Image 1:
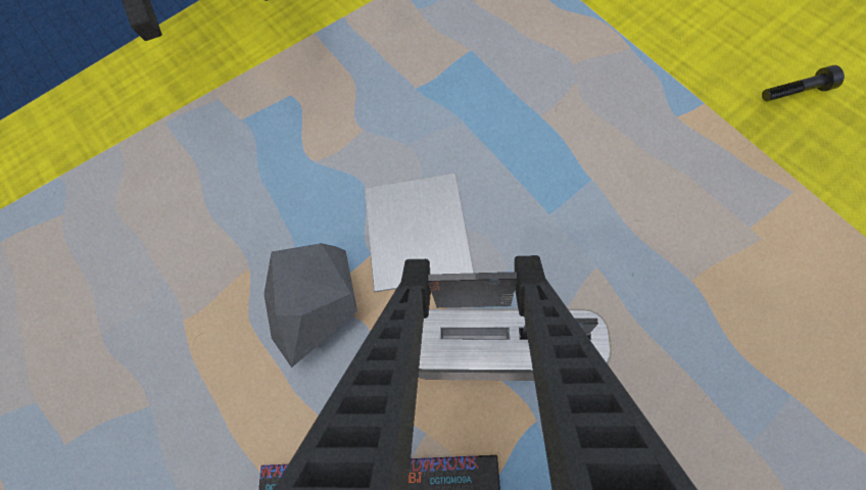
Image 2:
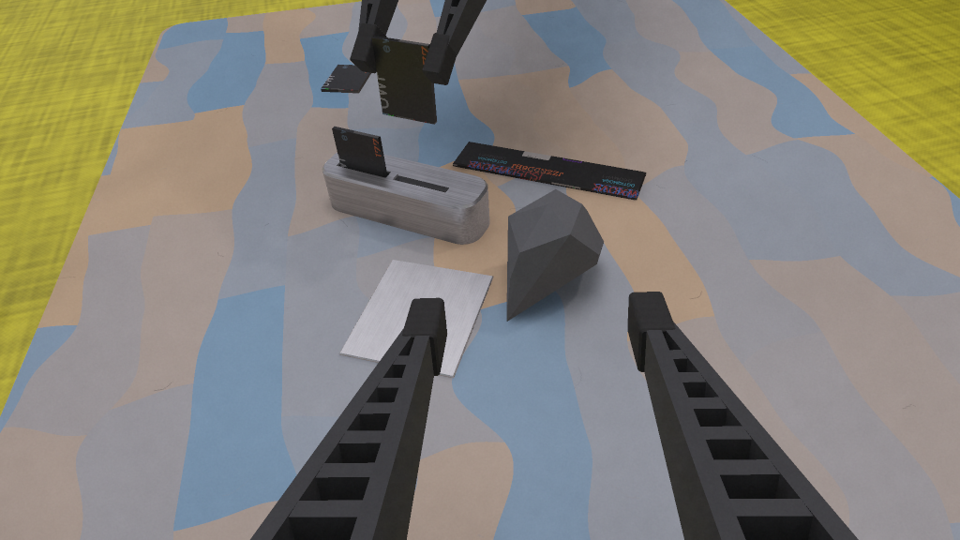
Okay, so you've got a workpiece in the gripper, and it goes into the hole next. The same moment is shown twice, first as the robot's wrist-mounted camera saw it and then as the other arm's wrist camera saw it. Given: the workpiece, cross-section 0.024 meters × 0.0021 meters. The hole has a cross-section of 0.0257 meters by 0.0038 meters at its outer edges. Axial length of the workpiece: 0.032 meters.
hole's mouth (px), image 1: (474, 333)
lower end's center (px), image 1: (473, 304)
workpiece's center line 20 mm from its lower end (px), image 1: (472, 288)
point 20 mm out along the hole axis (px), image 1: (474, 320)
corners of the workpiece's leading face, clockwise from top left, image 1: (436, 301), (510, 300), (510, 306), (436, 308)
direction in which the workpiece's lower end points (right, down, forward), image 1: [0.09, 0.35, 0.93]
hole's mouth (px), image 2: (421, 182)
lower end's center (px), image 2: (409, 118)
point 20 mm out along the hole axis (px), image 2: (415, 144)
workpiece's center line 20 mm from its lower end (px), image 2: (404, 71)
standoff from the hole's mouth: 33.3 mm
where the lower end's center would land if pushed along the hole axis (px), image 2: (419, 185)
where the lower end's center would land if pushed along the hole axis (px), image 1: (474, 328)
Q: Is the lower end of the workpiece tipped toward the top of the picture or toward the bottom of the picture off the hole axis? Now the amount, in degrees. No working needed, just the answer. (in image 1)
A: 3° up
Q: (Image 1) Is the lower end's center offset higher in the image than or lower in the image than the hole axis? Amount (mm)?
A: 2.0 mm higher
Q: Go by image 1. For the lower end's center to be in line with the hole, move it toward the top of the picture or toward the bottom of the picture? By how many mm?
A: 2.0 mm down
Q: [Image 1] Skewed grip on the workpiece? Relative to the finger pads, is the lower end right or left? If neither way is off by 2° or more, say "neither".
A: neither
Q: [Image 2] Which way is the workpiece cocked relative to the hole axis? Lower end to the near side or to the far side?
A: near side
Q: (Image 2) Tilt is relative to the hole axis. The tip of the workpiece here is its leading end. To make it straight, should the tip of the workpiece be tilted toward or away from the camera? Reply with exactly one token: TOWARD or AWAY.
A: AWAY
